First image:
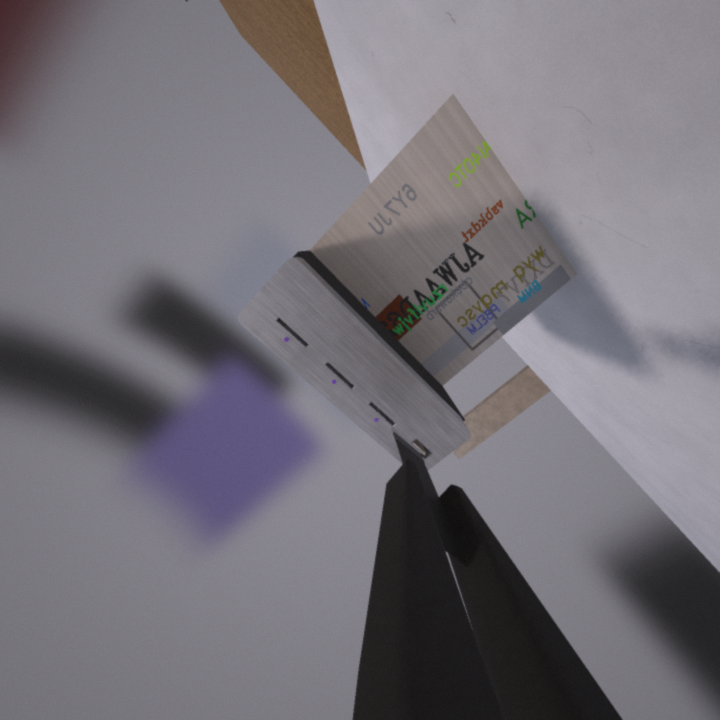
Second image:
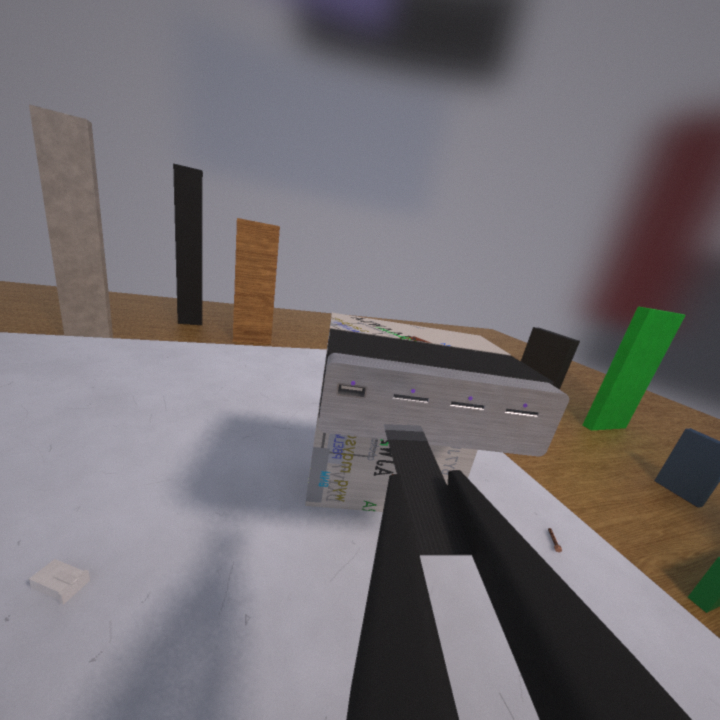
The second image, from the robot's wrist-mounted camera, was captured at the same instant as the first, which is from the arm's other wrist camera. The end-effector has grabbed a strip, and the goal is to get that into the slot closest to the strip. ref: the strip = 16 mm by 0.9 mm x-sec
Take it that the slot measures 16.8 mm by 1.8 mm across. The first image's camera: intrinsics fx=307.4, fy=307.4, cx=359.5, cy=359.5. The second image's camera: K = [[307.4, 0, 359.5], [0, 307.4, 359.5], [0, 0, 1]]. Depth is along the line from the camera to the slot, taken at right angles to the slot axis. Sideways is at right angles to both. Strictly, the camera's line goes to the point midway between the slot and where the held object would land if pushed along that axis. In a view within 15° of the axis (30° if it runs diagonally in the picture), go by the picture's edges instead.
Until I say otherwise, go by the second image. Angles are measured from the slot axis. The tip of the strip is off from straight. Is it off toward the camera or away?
toward
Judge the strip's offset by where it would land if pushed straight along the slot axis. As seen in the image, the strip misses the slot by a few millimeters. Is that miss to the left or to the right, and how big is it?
To the left, 8.1 mm
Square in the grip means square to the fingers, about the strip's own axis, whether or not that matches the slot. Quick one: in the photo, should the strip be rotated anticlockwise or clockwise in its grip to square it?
It should be rotated anticlockwise in its grip.
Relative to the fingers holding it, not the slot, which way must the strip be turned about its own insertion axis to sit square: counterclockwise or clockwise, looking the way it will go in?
Counterclockwise
